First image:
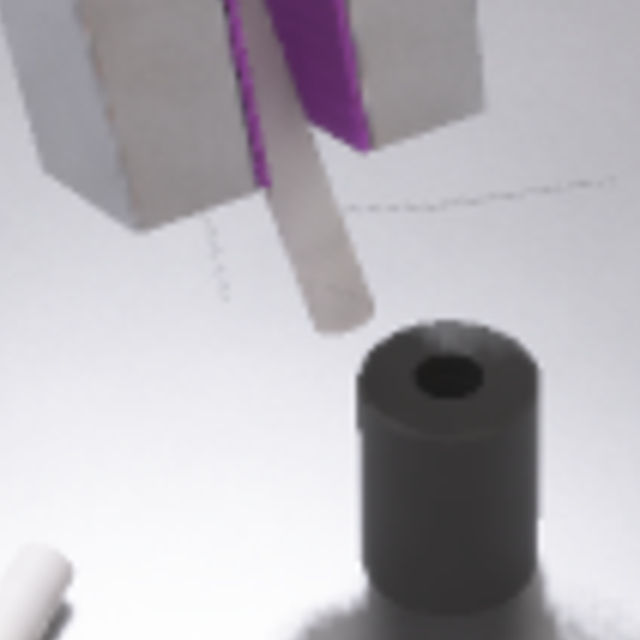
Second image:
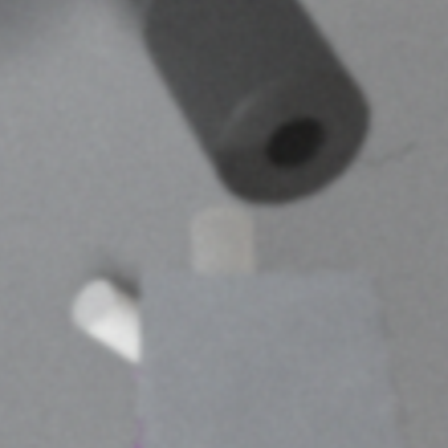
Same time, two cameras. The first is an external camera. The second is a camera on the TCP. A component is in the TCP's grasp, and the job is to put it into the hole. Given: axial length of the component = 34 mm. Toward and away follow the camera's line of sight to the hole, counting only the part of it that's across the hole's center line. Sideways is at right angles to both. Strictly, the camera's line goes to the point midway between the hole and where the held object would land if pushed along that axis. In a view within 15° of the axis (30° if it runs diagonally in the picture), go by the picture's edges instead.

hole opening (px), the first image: (448, 376)
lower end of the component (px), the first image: (344, 317)
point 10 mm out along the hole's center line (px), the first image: (448, 263)
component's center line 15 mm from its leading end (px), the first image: (276, 131)
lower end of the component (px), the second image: (221, 225)
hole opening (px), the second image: (295, 143)
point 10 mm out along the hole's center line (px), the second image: (348, 227)
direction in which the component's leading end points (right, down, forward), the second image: [0.00, -0.79, 0.61]
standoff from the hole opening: 2.4 mm
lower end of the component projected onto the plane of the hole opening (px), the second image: (210, 205)
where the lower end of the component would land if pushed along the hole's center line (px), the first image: (345, 343)

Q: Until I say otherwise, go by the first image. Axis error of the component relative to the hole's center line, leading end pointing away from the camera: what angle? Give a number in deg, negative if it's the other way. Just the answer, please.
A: -11

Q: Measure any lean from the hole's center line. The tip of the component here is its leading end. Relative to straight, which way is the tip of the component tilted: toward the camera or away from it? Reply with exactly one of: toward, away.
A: toward

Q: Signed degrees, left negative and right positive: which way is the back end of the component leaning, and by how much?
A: -17°

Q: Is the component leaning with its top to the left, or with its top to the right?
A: Top to the left

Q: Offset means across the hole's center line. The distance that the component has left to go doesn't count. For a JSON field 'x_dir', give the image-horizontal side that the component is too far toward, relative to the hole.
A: left

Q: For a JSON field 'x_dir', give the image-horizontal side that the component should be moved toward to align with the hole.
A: right

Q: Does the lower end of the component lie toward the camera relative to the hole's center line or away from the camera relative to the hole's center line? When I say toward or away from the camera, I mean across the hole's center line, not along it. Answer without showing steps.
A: away

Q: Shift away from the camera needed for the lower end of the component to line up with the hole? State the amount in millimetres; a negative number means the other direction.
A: -3.5

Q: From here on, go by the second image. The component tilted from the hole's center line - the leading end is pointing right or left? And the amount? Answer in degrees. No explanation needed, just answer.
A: 20° right

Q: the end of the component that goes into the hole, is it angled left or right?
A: right
